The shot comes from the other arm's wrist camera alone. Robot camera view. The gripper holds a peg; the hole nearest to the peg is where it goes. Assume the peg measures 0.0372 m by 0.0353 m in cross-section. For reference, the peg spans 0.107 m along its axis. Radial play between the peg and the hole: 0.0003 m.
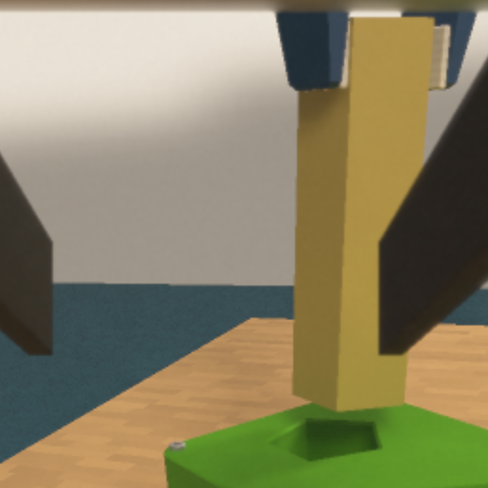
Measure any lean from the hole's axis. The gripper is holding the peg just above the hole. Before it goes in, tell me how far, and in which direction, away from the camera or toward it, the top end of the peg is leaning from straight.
2 degrees, away from the camera
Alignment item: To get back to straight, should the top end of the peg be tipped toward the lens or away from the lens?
The top end should be tipped 2° toward the lens.
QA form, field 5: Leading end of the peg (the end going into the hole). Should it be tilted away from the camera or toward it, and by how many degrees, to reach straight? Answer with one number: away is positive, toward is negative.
2°
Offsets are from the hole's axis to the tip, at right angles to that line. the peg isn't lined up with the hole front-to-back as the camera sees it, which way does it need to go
forward, toward the camera
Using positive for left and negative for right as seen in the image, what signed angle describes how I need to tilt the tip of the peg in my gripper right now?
-3°
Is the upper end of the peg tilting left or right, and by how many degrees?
Right, 3 degrees
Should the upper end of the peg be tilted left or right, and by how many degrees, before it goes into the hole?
Left, 3 degrees
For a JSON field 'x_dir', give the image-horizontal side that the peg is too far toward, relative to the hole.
right
